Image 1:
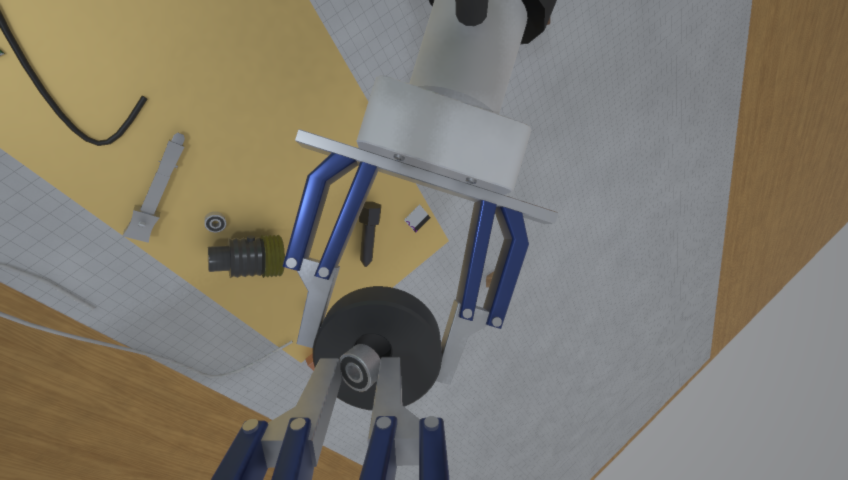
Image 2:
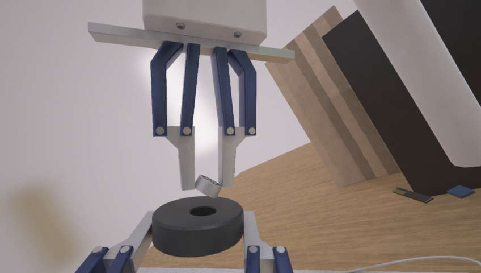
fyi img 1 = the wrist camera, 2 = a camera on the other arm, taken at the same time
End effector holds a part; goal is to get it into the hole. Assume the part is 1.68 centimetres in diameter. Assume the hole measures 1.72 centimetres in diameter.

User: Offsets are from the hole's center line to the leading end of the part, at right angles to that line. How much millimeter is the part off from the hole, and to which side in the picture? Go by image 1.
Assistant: 1.3 mm to the left
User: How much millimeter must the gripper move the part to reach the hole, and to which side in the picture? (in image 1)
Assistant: 1.3 mm to the right
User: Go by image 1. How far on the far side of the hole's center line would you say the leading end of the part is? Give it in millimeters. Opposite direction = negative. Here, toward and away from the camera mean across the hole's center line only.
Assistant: -3.5
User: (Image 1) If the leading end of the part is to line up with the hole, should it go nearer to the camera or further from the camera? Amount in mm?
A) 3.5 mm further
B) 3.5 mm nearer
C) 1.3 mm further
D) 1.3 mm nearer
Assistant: A
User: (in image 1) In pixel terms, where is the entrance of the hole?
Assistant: [372, 351]
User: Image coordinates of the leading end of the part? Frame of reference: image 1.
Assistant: [366, 362]
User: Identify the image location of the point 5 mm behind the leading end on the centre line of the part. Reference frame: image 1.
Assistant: [358, 368]
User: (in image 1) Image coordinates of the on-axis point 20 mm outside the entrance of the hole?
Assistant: [365, 380]
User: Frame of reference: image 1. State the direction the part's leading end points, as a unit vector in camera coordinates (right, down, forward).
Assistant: [0.50, -0.25, 0.83]
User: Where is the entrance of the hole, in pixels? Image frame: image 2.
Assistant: [203, 210]
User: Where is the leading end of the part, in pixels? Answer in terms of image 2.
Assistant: [204, 191]
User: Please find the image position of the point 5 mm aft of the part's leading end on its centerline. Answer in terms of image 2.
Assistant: [208, 184]
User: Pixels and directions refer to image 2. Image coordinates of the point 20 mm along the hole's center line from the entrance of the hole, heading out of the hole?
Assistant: [203, 180]
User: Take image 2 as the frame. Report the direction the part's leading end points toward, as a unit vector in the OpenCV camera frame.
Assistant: [-0.48, 0.87, -0.12]
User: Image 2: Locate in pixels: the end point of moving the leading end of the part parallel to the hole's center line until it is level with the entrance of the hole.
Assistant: [204, 212]
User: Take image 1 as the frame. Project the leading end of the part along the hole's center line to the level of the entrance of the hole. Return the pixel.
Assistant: [370, 344]
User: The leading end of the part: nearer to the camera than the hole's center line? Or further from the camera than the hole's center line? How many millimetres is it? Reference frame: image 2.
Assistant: Nearer, 3.6 mm
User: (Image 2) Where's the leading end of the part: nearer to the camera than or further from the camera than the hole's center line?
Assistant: Nearer
